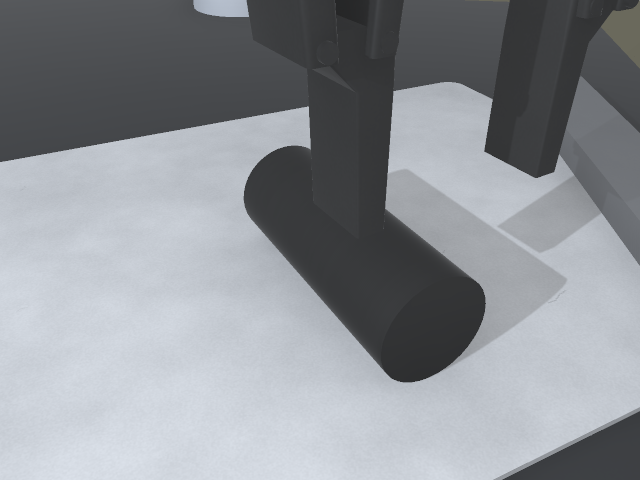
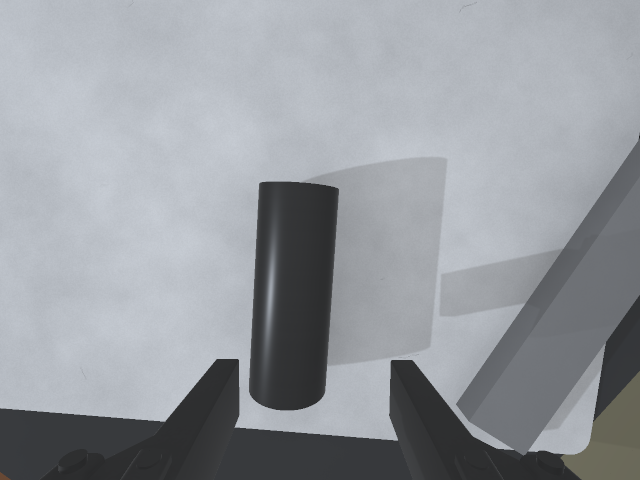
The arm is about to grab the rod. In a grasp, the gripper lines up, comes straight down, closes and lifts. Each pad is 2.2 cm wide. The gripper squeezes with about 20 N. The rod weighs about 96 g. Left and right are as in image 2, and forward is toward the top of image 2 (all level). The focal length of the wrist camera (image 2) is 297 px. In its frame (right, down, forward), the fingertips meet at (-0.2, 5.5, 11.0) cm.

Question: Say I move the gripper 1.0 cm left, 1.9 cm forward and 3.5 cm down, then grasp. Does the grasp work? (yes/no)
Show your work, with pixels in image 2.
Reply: Open fingertips: (235, 309) and (351, 310)
Their height above the table: 1.8 cm
Way in: clear.
The fingers overlap it by 1.9 cm from their tips.
Width at the pads: 3.7 cm
Once gripped, the pads press on it head-on.
Weight: about 96 g
Center of mass: (293, 288), 1.1 cm horizontally from the middle of where it's gripped
The pads can hold that.
Answer: yes

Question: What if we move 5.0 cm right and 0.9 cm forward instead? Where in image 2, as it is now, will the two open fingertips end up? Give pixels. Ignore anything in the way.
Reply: (374, 362) and (524, 363)
